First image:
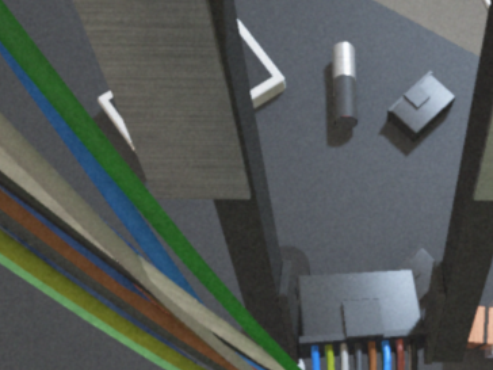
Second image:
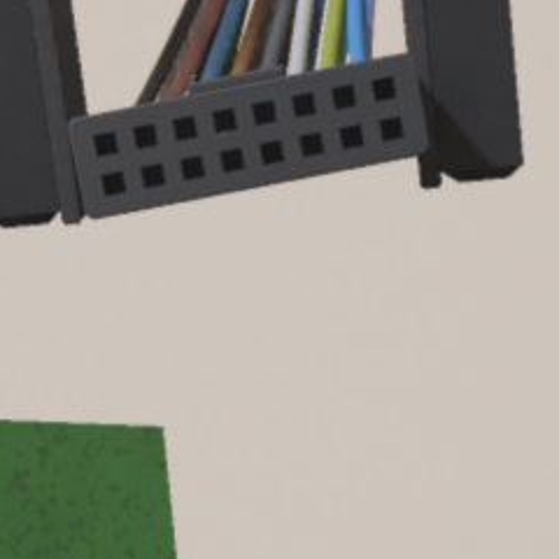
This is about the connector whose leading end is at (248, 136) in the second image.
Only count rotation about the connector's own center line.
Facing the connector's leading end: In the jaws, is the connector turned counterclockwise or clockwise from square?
counterclockwise
